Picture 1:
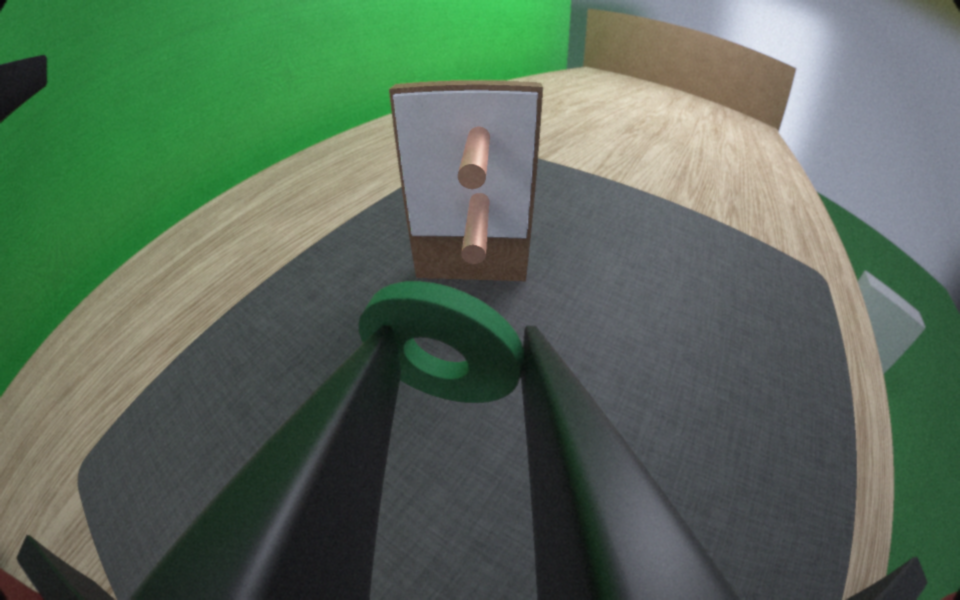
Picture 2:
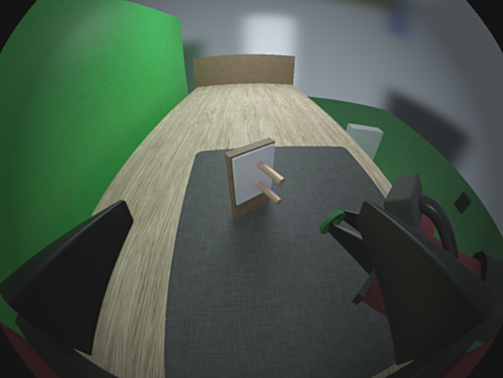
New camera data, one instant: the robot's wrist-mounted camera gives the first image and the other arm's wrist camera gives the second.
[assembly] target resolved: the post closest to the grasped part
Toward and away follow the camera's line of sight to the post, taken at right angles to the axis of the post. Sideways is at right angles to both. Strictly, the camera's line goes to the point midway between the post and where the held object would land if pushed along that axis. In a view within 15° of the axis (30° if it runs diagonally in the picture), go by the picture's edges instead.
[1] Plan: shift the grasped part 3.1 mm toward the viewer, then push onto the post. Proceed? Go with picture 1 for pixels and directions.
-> No. That move goes the wrong way. Tilt the grasped part's rear end 12 degrees to the right and 3 degrees toward the viewer, pivoting on its leading end. Shift the grasped part 3.1 mm away from the viewer. Then slide it straight on.
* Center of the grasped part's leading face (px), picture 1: (442, 342)
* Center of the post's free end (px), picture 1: (471, 176)
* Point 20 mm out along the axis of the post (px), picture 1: (467, 202)
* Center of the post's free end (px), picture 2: (282, 182)
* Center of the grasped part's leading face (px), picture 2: (331, 221)
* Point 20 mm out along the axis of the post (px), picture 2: (293, 191)
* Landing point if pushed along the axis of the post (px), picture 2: (282, 180)
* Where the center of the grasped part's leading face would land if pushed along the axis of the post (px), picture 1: (472, 169)
